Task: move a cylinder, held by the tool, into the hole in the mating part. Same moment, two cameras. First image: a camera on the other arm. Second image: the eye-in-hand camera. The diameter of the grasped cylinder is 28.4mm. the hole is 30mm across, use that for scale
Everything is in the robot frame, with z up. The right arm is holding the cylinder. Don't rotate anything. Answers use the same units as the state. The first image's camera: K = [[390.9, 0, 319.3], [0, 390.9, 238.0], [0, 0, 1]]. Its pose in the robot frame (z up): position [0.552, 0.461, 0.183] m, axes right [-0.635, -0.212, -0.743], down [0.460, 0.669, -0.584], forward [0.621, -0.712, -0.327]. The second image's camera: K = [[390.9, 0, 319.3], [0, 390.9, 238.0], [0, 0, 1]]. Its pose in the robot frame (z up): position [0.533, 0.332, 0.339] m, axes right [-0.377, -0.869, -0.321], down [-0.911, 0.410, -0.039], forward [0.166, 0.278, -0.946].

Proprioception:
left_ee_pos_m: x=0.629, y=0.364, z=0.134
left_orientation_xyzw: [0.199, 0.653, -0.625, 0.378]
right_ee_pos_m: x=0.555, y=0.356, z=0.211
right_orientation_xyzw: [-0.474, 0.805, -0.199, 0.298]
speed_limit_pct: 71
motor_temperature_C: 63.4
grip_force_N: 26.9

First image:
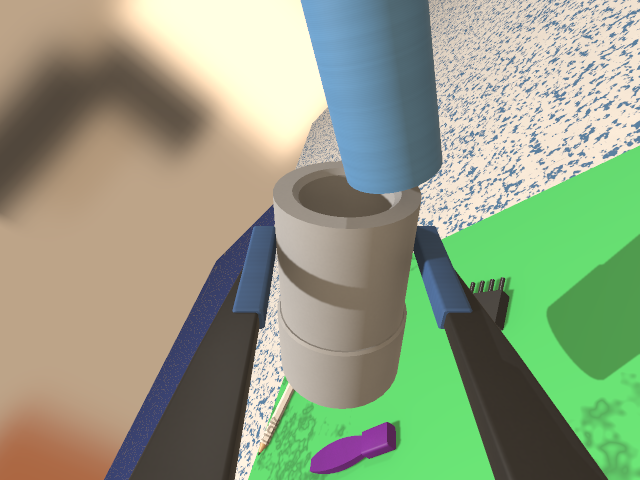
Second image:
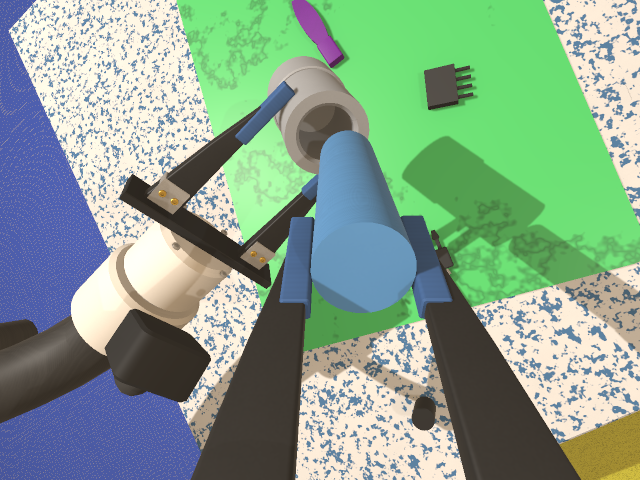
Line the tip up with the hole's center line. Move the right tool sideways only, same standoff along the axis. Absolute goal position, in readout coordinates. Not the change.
x=0.564, y=0.359, z=0.221
